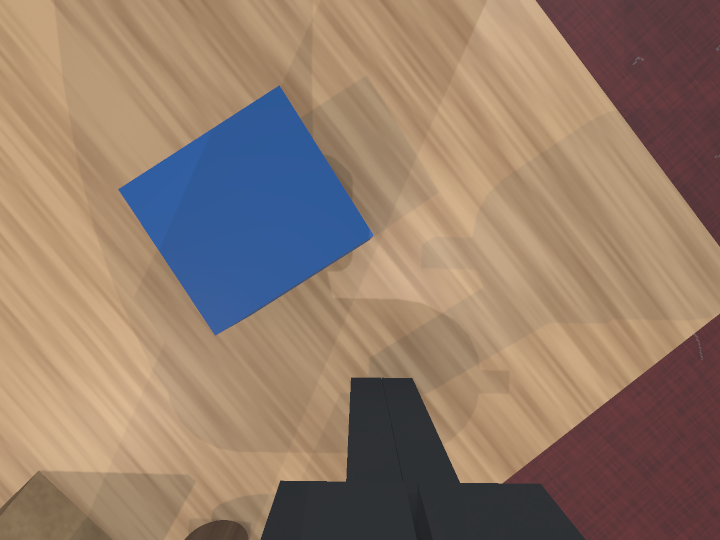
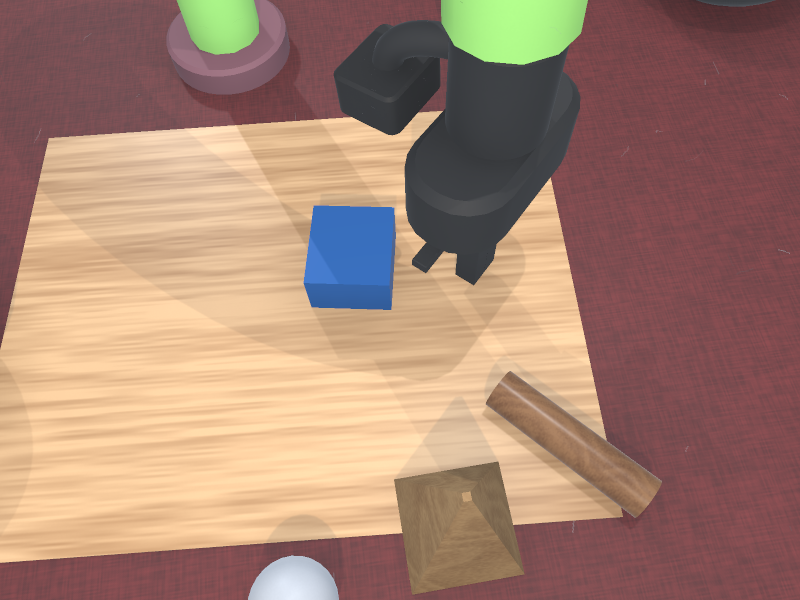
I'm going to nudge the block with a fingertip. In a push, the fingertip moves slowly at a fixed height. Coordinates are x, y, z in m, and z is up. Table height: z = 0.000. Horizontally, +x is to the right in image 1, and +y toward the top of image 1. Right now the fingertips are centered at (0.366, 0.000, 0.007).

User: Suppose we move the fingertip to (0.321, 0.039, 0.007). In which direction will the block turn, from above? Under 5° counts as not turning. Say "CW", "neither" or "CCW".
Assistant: CW
